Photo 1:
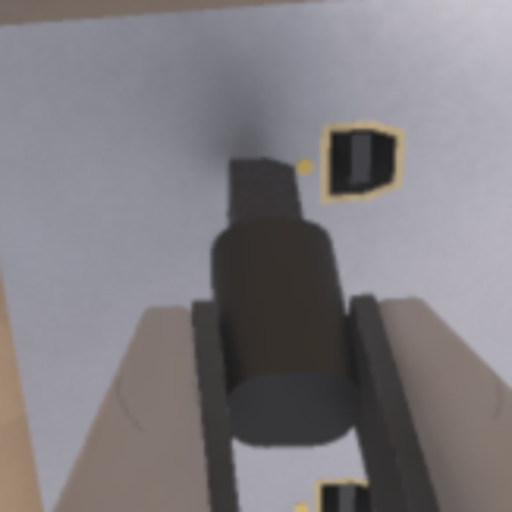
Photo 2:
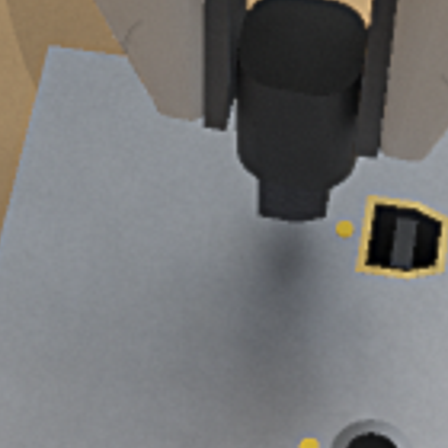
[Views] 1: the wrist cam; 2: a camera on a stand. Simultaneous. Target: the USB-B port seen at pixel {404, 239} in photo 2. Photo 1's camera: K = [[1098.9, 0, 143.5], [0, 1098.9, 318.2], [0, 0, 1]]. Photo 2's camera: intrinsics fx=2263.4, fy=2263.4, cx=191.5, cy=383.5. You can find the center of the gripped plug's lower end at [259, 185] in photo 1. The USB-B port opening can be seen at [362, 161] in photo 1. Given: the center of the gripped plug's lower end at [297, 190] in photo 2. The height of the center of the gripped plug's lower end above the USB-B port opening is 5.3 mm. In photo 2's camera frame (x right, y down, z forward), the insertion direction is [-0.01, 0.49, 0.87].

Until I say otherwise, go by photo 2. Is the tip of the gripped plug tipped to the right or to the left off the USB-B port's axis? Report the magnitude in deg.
Right, 1°

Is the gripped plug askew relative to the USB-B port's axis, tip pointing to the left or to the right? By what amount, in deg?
Right, 1°

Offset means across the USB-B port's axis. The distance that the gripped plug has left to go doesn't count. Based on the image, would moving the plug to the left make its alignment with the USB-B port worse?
Yes

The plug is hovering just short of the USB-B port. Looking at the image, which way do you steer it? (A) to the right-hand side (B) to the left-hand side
A

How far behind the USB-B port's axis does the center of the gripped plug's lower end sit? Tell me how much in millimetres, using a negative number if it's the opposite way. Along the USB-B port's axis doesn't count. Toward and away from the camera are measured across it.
1

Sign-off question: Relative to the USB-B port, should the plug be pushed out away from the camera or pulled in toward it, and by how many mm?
In toward the camera, 1 mm

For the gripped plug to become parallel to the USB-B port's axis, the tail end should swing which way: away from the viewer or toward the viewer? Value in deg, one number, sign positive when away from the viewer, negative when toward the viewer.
10

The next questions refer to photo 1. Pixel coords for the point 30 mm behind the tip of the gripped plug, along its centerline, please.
[288, 384]

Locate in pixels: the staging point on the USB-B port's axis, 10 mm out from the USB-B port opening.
[378, 203]

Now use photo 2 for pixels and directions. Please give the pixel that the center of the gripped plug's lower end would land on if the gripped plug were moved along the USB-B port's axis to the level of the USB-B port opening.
[294, 217]

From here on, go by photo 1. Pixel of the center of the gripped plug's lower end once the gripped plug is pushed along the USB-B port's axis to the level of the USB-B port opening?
[255, 163]
